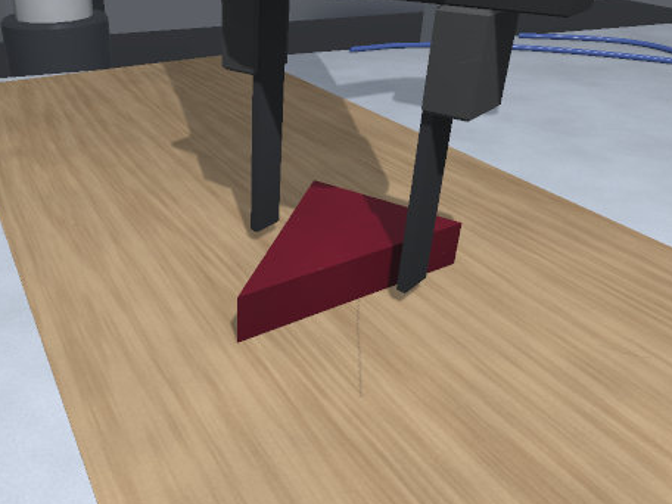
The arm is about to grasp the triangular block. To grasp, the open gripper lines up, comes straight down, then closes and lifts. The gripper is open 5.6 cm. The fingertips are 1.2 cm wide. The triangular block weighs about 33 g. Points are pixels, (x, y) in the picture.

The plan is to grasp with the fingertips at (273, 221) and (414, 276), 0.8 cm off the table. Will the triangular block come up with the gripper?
Yes.
